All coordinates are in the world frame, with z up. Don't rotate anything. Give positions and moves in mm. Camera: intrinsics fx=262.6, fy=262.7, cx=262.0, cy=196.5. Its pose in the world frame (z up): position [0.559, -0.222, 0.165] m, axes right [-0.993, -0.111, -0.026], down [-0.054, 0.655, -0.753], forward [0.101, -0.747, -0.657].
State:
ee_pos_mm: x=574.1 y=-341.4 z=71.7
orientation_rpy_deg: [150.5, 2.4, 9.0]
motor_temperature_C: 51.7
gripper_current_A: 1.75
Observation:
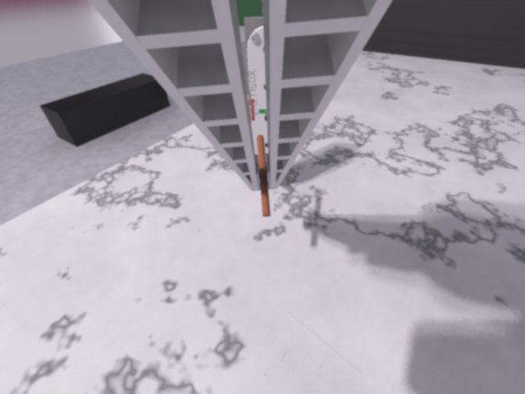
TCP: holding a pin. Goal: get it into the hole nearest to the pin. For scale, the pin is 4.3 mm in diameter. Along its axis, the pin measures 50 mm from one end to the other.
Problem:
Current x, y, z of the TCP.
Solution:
x=574.1 y=-341.4 z=71.7

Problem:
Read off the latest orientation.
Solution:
[150.5, 2.4, 9.0]
